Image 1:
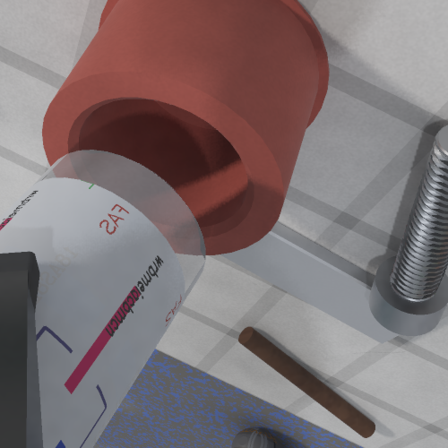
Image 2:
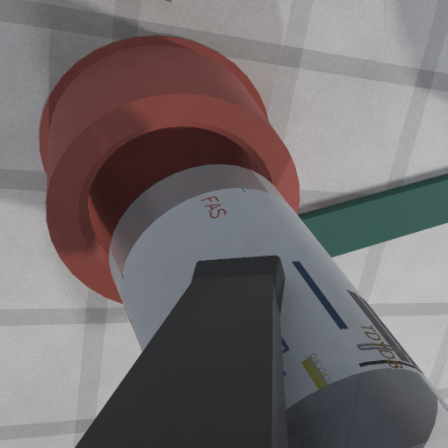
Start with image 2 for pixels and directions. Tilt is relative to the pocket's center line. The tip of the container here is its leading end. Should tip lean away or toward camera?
away
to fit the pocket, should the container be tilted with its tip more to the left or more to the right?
right
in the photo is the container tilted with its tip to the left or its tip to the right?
left
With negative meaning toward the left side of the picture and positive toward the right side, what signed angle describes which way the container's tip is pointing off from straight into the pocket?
-8°
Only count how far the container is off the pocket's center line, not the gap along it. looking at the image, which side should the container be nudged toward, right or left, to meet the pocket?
left
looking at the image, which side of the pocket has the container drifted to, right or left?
right
